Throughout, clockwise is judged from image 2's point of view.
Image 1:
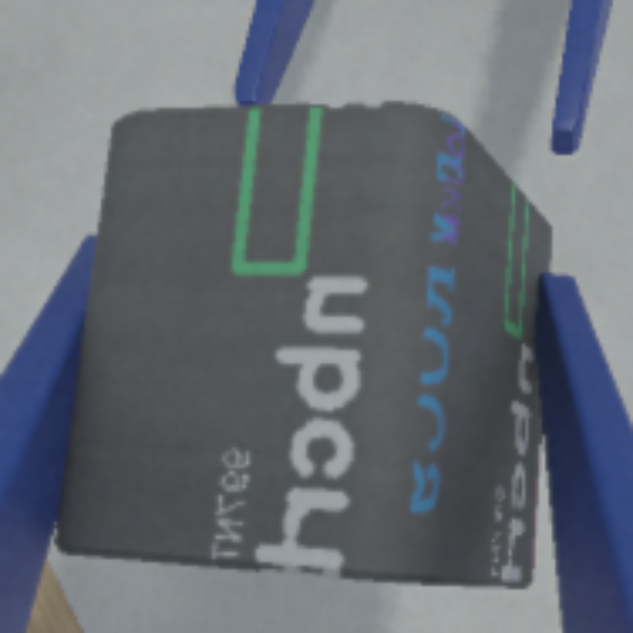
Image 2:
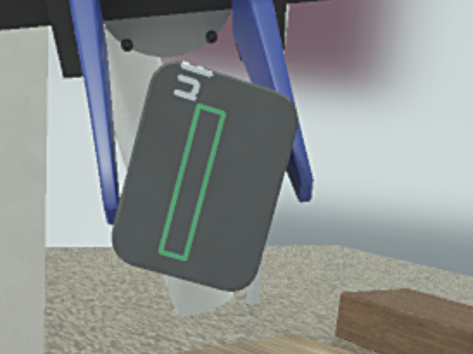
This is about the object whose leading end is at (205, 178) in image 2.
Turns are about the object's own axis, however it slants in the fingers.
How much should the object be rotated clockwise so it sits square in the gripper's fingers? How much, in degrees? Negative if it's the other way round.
-22.8

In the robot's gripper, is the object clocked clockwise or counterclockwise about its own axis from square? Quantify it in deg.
22.8° clockwise
